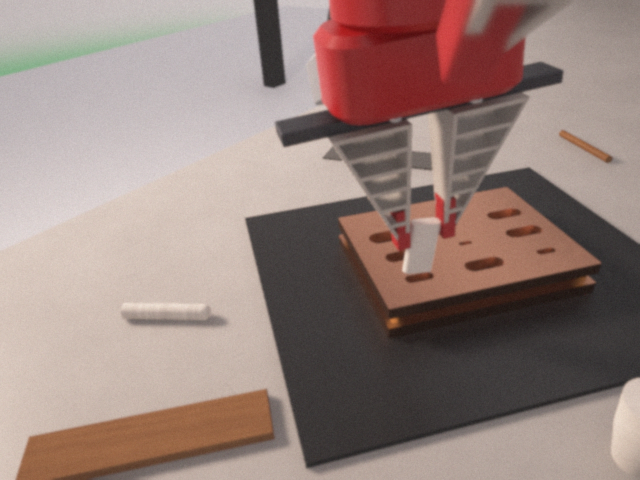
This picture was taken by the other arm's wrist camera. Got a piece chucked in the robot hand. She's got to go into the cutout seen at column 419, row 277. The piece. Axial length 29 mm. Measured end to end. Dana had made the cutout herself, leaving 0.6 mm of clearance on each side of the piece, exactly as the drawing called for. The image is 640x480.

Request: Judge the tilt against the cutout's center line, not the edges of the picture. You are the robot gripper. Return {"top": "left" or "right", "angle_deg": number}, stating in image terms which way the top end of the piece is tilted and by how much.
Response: {"top": "right", "angle_deg": 6}
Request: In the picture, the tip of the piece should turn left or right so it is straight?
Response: right
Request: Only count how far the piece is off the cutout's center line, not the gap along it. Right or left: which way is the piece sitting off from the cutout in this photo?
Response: left
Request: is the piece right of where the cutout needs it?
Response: no
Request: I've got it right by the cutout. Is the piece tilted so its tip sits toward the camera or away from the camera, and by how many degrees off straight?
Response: Tip toward the camera, 3°
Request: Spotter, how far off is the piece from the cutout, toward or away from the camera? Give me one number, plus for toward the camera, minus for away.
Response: +13.8 mm
